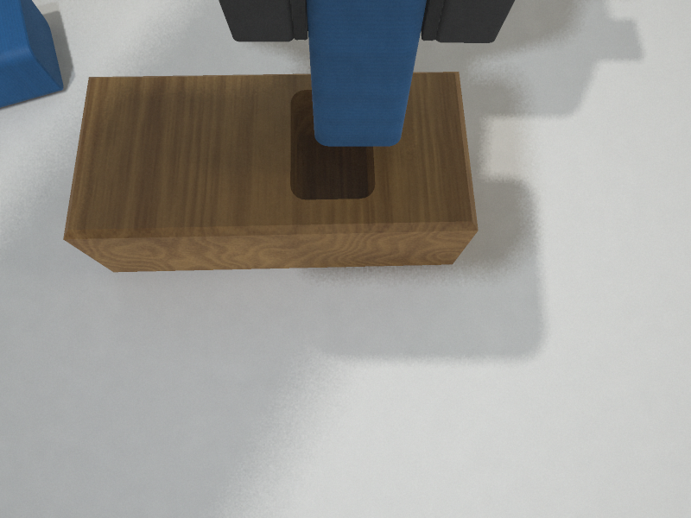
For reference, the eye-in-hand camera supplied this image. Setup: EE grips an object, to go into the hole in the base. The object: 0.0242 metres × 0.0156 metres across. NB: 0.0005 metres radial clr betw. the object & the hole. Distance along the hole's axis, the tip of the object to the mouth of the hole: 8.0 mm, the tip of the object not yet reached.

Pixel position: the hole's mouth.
(331, 142)
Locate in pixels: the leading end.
(356, 95)
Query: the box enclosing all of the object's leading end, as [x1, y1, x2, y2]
[314, 48, 401, 147]
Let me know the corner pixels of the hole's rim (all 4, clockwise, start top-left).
(290, 89), (370, 88), (375, 198), (290, 200)
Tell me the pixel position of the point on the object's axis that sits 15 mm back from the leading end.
(360, 27)
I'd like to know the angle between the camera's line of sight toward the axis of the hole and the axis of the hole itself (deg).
31.5 deg
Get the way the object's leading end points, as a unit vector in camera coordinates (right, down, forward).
[-0.01, 0.42, 0.91]
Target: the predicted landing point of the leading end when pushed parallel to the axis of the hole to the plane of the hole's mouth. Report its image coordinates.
(355, 120)
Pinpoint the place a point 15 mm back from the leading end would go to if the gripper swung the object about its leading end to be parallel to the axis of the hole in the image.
(360, 36)
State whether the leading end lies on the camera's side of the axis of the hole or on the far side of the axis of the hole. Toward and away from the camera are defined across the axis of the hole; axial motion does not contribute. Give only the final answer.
far side
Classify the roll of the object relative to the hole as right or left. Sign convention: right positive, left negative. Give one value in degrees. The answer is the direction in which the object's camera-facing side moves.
-1.4
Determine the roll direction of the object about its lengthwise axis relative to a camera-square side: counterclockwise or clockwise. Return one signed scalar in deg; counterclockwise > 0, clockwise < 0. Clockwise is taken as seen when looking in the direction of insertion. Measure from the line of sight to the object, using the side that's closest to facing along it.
+3.4
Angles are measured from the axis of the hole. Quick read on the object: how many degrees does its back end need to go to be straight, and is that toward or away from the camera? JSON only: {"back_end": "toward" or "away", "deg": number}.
{"back_end": "toward", "deg": 6.9}
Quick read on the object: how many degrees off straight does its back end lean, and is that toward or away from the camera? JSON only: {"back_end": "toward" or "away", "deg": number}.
{"back_end": "away", "deg": 6.9}
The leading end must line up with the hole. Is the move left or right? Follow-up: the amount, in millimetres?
left, 4.6 mm
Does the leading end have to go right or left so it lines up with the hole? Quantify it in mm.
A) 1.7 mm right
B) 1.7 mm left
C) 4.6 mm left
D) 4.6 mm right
C
